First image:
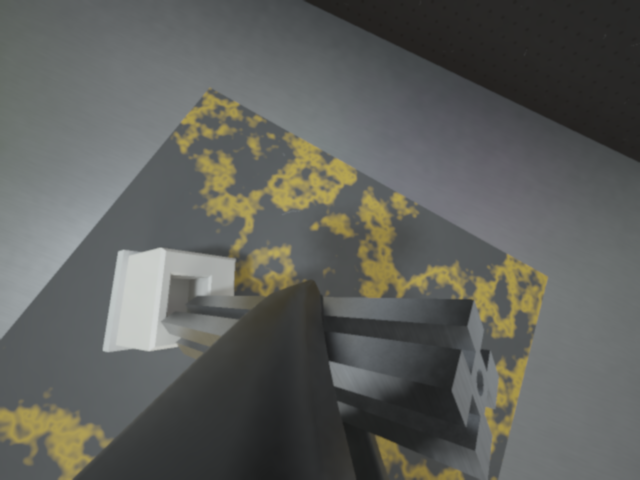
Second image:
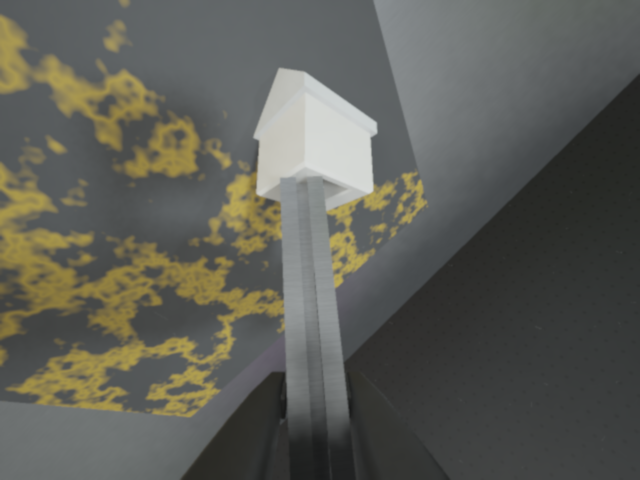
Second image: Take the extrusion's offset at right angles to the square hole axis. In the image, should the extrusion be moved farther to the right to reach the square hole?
Yes
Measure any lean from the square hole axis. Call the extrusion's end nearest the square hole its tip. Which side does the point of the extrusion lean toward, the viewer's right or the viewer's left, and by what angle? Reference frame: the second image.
The viewer's left, 5°
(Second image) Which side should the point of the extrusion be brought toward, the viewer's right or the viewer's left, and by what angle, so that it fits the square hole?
The viewer's right, 5°
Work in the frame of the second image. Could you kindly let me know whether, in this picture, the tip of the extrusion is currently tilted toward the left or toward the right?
The tip is tilted toward the left.
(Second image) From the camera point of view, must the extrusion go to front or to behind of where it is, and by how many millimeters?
To behind, 9 mm
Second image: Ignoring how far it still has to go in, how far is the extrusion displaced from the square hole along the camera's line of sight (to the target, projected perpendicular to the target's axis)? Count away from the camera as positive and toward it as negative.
-9 mm
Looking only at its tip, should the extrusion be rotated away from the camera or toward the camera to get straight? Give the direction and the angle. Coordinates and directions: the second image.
Toward the camera, 9°
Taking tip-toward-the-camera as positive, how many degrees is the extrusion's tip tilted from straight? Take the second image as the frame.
-9 degrees
